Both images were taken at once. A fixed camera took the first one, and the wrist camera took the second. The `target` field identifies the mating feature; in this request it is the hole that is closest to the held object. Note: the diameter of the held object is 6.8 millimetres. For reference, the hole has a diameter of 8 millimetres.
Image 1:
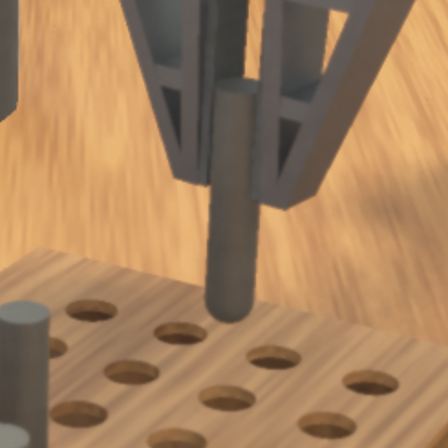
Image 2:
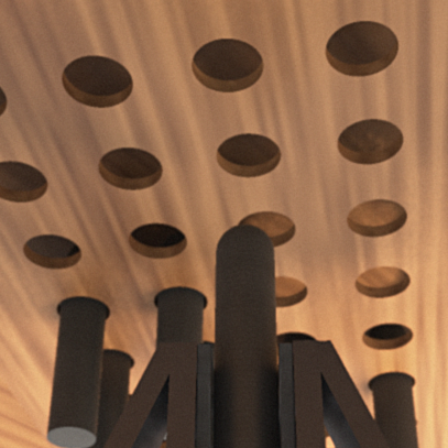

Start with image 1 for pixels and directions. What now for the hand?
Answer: It's lined up and straight, so push it straight in.

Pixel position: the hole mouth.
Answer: (227, 398)

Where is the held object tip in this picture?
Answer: (228, 321)

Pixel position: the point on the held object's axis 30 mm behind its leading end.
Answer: (240, 111)

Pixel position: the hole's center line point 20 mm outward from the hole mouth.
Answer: (234, 265)

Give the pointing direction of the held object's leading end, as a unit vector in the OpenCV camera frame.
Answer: [-0.02, 0.90, 0.44]

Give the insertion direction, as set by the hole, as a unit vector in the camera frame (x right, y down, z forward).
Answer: [-0.01, 0.90, 0.44]

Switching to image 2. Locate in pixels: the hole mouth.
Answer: (248, 156)

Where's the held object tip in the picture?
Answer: (245, 230)

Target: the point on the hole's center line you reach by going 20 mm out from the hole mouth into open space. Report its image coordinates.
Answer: (249, 289)

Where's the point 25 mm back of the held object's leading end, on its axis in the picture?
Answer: (246, 420)

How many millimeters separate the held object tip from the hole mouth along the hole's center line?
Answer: 12 mm

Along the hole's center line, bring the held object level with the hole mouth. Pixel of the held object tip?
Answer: (244, 156)

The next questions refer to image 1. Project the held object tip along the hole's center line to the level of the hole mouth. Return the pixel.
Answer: (223, 397)

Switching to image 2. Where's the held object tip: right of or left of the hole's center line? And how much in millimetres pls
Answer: Left, 1 mm

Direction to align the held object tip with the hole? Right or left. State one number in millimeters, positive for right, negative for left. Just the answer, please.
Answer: 1
